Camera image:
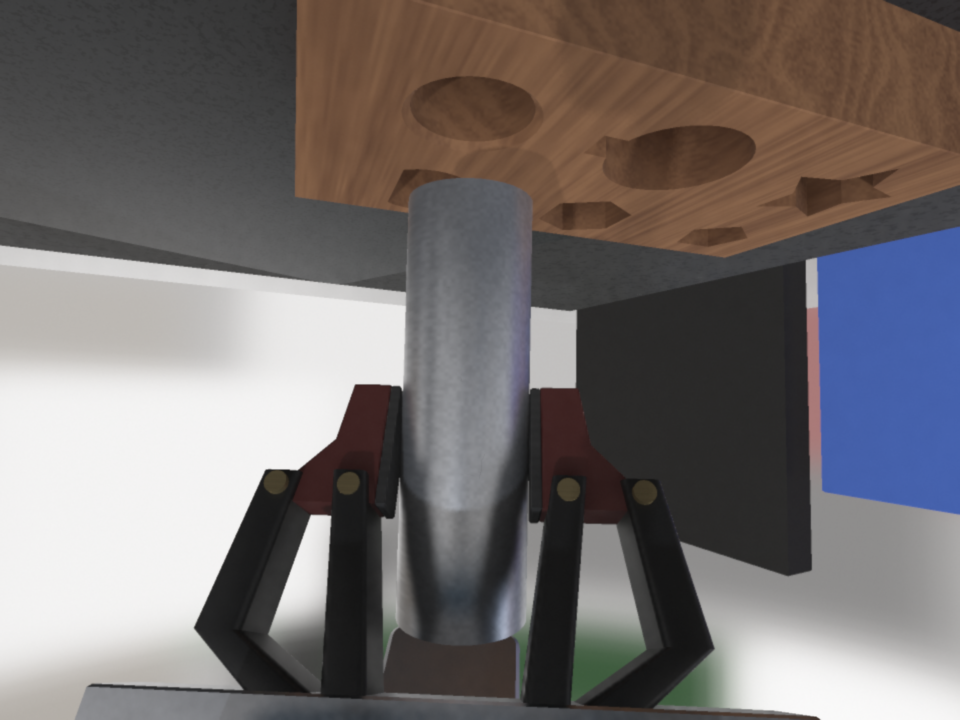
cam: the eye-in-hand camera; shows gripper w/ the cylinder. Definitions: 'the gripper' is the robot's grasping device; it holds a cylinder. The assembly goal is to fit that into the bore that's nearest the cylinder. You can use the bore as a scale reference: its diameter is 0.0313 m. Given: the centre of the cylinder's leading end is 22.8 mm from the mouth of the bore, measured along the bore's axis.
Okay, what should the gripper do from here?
Shift the cylinder 3.0 mm away from the camera. Then slide it straight in.

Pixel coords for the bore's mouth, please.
[472, 119]

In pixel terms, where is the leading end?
[470, 203]

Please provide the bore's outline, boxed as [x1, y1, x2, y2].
[410, 81, 535, 148]

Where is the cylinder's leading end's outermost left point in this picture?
[409, 201]

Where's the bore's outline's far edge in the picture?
[472, 148]

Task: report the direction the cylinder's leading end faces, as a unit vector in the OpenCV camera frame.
[0.02, -1.00, 0.07]

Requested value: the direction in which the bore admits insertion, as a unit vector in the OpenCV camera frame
[0.02, -1.00, 0.07]

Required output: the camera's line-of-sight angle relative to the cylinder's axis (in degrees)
70°

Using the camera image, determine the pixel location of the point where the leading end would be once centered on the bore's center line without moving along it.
[470, 207]

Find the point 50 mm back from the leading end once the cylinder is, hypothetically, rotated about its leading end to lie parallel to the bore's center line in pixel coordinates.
[466, 410]

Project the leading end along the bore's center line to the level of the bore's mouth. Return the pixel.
[473, 112]
